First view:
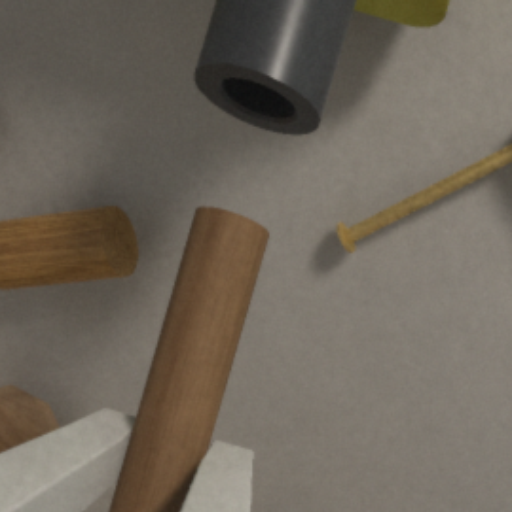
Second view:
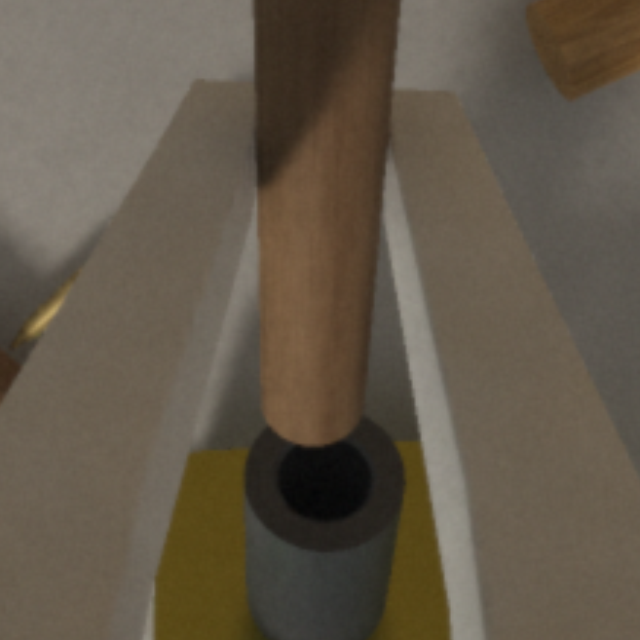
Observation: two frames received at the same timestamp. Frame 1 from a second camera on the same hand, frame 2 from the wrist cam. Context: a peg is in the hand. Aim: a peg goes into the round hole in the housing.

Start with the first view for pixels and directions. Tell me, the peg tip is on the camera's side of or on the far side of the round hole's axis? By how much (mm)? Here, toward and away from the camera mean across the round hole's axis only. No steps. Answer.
camera's side, 3.7 mm
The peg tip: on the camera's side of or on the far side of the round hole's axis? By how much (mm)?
camera's side, 3.7 mm
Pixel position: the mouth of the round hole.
(257, 101)
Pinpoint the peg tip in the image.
(233, 222)
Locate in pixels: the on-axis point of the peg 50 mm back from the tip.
(174, 427)
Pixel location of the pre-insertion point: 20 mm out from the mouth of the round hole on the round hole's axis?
(234, 181)
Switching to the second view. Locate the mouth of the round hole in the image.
(324, 475)
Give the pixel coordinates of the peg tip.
(312, 400)
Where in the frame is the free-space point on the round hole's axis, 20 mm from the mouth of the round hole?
(328, 417)
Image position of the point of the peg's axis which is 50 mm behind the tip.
(319, 202)
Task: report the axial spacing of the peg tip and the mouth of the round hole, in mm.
30.3 mm
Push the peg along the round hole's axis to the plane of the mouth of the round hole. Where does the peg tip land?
(308, 490)
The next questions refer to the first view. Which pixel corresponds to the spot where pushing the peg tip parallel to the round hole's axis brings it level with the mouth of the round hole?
(269, 99)
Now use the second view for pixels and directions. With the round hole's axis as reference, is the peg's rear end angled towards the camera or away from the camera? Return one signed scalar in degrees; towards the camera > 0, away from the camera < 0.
0
